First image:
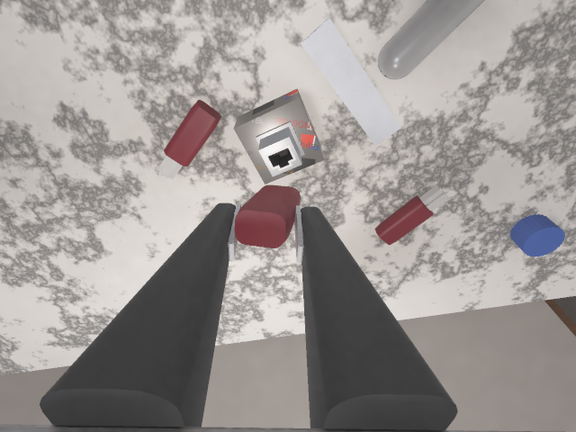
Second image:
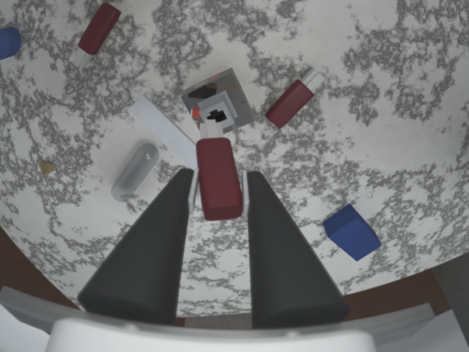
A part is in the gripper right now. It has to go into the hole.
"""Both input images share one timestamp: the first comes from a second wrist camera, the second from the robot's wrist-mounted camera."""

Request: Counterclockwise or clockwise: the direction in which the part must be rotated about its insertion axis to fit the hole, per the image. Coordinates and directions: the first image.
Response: counterclockwise
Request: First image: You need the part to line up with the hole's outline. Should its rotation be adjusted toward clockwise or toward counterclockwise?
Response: It should be adjusted toward counterclockwise.
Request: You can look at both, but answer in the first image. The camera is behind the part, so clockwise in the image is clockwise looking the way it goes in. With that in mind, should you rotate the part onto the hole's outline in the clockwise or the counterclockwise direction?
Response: Rotate it in the counterclockwise direction.
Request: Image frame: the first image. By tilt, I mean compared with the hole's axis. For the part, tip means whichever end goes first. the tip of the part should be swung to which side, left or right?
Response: left
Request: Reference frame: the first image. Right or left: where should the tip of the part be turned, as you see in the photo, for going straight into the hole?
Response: left
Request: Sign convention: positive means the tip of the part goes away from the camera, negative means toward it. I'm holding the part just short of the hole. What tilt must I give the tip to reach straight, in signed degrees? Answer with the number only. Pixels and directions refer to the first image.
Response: -18
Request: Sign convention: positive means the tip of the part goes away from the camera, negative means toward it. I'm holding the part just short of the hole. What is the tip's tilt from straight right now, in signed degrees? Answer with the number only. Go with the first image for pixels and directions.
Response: 18
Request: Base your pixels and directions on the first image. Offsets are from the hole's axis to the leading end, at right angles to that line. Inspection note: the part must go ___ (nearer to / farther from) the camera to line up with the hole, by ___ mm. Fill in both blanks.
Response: Nearer to, 5.5 mm
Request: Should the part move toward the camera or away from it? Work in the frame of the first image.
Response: toward
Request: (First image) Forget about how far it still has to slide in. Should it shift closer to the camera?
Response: Yes
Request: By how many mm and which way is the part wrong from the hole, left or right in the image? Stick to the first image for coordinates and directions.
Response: 2.1 mm right
